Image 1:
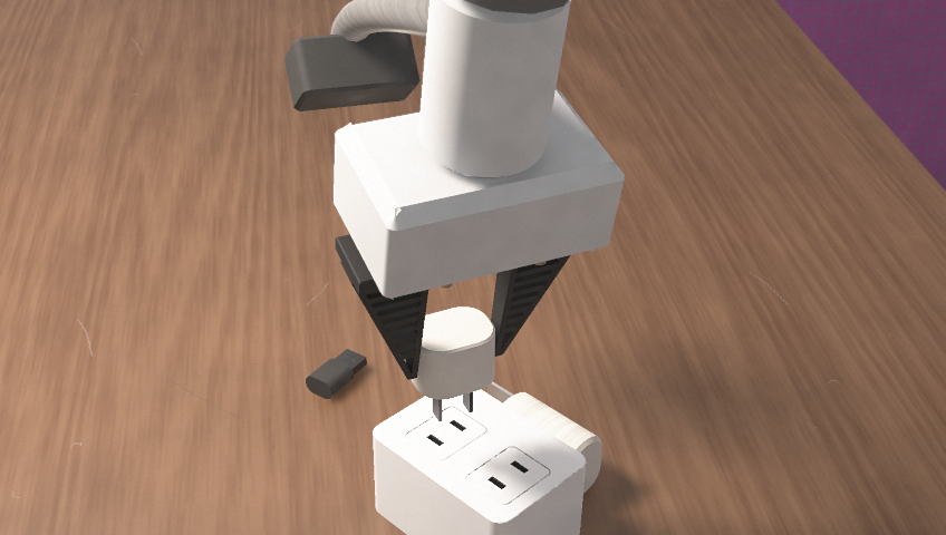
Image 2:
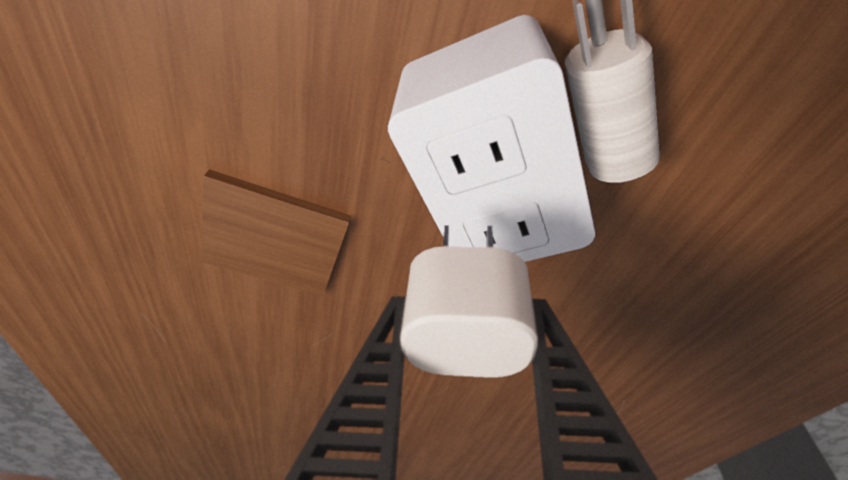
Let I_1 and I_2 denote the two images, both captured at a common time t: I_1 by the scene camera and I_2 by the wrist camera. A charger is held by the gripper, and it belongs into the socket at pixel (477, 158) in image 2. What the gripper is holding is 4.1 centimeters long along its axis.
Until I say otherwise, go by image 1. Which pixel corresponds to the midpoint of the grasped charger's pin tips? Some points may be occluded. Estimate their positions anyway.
(452, 412)
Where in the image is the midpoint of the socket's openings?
(446, 432)
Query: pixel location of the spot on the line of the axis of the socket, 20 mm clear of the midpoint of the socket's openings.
(446, 394)
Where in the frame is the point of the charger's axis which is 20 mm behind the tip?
(452, 372)
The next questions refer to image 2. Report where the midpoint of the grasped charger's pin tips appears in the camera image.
(467, 232)
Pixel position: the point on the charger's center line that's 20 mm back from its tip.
(467, 282)
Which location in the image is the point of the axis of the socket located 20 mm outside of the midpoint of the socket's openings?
(479, 196)
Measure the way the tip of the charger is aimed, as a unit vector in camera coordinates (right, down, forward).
[0.08, -0.69, 0.72]
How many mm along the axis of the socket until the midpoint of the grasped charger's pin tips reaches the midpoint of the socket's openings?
21.3 mm
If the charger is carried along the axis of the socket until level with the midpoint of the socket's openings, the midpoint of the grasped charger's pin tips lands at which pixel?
(466, 190)
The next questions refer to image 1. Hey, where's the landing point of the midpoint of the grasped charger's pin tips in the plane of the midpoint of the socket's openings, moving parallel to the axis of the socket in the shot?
(452, 454)
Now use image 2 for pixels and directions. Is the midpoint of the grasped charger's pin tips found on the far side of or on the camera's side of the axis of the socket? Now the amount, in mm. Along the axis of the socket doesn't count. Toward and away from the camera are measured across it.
12.3 mm to the far side
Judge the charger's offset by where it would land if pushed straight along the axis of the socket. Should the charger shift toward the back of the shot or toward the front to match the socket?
Toward the front
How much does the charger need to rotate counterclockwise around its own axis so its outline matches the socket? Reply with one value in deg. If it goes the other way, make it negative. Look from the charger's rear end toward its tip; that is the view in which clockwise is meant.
21
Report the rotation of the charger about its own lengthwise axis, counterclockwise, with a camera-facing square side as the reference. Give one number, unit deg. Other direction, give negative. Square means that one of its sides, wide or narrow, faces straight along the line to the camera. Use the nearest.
-2
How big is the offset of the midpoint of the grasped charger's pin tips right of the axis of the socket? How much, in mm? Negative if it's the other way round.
-3.9
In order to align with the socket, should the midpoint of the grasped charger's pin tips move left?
no
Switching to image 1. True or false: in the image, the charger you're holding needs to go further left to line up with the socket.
True
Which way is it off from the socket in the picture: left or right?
Right
